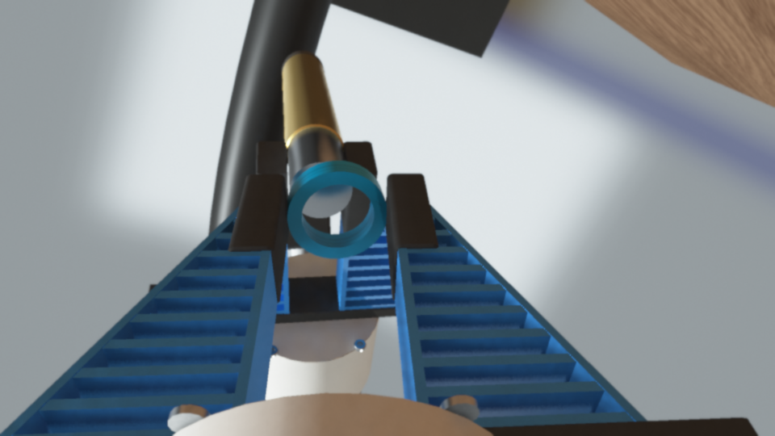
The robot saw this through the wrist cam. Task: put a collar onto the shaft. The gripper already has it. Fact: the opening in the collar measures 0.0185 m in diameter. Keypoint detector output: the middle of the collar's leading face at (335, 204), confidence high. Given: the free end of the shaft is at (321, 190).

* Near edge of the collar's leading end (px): (328, 160)
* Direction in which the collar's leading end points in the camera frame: [-0.17, -0.50, 0.85]
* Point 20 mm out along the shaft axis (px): (326, 226)
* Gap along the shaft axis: 14.1 mm
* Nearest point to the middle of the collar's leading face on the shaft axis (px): (324, 214)
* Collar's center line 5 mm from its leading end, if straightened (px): (337, 213)
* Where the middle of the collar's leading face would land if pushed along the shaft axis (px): (331, 180)
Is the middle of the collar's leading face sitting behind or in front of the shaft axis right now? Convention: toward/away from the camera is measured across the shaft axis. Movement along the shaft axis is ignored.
In front
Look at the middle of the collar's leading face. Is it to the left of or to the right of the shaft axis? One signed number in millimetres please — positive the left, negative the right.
-3.3
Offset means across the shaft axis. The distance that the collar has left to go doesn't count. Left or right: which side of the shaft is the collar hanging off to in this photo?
right
